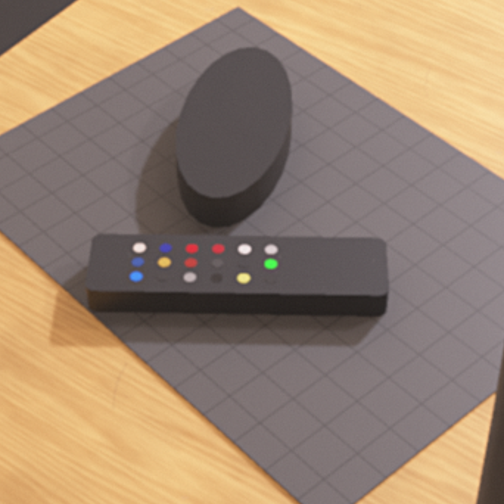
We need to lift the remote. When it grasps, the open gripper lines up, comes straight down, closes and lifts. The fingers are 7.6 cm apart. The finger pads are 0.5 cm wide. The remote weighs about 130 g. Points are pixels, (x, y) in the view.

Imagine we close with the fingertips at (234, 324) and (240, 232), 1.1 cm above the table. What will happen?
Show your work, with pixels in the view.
Way in: clear.
The fingers overlap it by 0.8 cm from their tips.
Width at the pads: 4.7 cm
Once gripped, the pads press on it head-on.
Weight: about 130 g
Center of mass: (237, 274), 0.1 cm horizontally from the middle of where it's gripped
The pads can hold that.
Answer: It's held firmly, and lifts cleanly.
